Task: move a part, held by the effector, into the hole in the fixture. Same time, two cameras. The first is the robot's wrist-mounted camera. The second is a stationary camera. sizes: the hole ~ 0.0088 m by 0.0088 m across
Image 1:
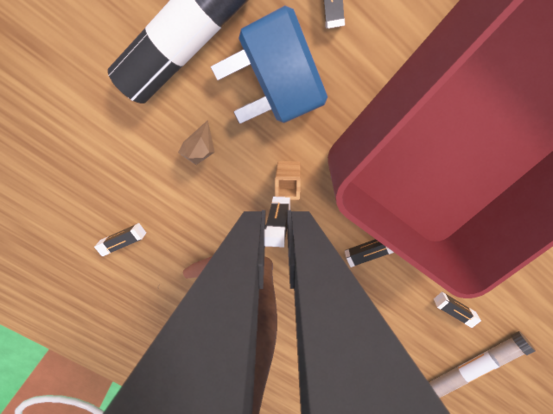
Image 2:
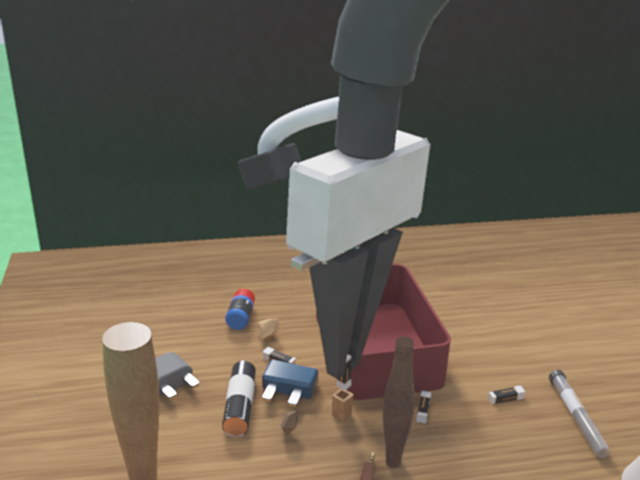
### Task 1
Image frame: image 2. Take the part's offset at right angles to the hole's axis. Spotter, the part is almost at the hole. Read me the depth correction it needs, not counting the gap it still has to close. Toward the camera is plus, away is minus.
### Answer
-4 mm
